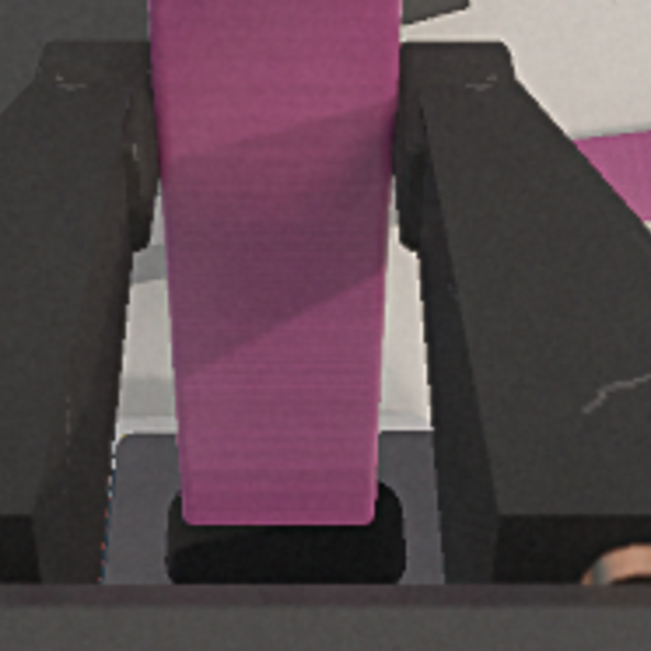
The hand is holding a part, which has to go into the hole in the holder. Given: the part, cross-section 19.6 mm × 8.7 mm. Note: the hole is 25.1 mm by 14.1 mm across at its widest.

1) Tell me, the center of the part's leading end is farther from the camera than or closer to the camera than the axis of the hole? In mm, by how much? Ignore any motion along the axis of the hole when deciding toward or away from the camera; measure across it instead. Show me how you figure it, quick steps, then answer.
Tip at (278,490), hole at (285,534)
Gap along the axis ≈ 6.0 mm
Pushed straight in, it lands at (278,525)
Its miss has a component of 8.9 px farther from the camera
Scale that way ≈ 8.31 px/mm
Offset = 8.9 / 8.31 = 1.1 mm
So: farther, 1.1 mm

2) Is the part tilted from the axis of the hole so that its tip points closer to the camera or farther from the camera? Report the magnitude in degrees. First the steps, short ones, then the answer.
If it were straight, the part would be seen about 36° from end-on
It's seen about 36° from end-on
Its tail end leans 36 - 36 = 0°
So: 0°
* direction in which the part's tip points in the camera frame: [0.00, 0.83, 0.56]
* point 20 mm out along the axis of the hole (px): (285,409)
